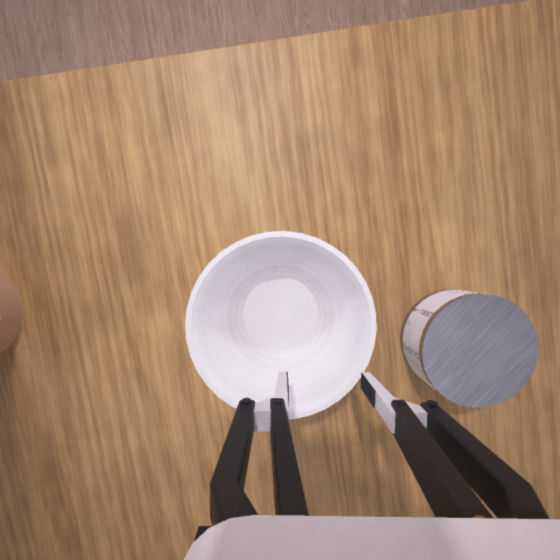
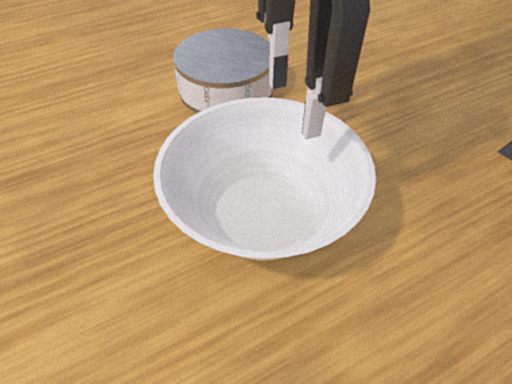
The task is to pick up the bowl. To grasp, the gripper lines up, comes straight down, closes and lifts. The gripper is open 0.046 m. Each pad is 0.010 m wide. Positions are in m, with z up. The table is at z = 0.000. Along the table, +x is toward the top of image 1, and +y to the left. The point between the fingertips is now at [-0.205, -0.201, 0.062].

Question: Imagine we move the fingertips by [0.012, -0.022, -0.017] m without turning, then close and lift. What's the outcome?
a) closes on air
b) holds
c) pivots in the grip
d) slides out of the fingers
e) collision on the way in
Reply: c
